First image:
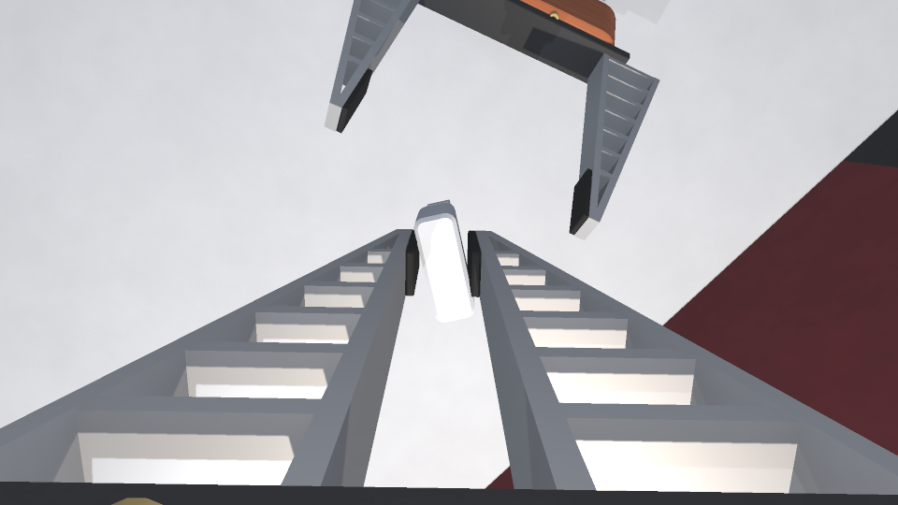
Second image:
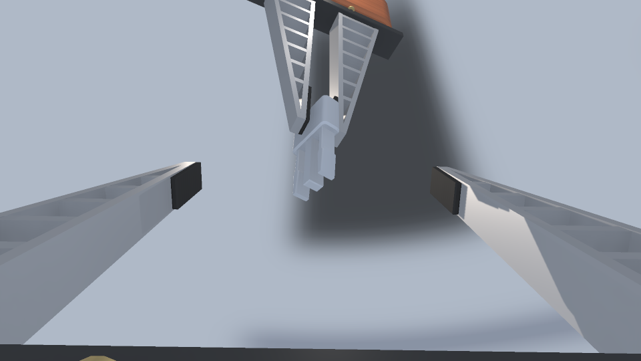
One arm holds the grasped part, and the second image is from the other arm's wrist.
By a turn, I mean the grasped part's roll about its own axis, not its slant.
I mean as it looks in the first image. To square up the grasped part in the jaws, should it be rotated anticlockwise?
no
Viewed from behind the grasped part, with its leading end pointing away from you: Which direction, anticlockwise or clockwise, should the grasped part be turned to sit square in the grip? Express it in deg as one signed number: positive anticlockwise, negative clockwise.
-14
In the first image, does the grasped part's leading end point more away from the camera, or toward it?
away
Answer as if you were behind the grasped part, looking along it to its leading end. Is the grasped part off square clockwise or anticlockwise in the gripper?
anticlockwise
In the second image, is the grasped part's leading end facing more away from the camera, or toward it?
toward
